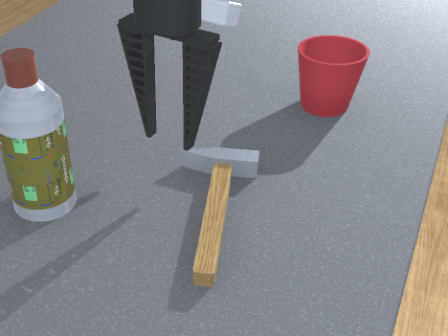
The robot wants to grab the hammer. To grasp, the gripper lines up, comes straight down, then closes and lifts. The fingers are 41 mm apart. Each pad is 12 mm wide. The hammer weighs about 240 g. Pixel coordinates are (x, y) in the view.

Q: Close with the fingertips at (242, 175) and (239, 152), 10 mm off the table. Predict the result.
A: It's held firmly, and lifts cleanly.
